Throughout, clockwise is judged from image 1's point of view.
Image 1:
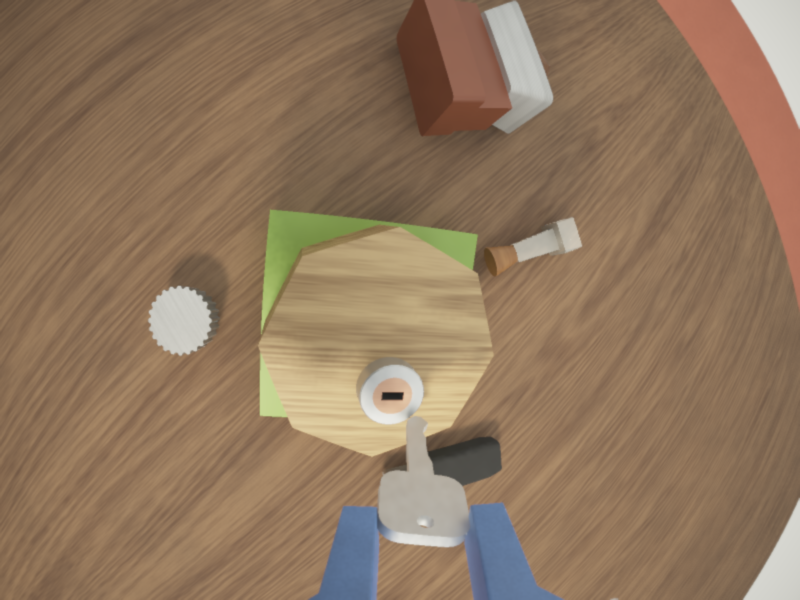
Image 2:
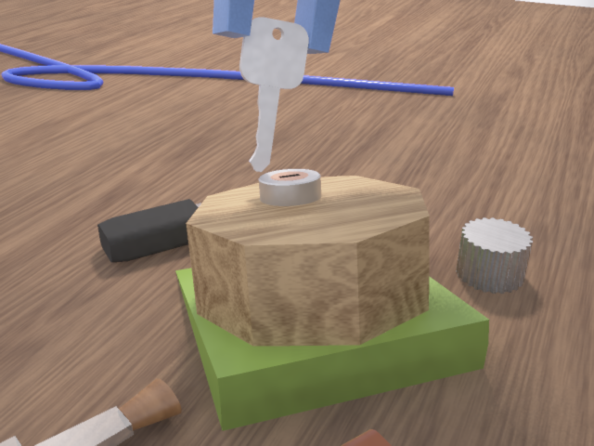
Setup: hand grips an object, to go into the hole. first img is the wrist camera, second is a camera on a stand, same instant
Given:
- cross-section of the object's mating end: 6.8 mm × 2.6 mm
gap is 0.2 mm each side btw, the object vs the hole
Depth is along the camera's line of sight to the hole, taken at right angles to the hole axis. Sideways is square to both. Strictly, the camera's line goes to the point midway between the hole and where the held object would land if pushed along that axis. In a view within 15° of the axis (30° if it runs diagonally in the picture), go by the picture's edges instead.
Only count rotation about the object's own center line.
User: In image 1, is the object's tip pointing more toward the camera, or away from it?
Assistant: Away
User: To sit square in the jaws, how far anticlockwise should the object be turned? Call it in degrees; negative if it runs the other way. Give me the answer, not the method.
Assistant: 11
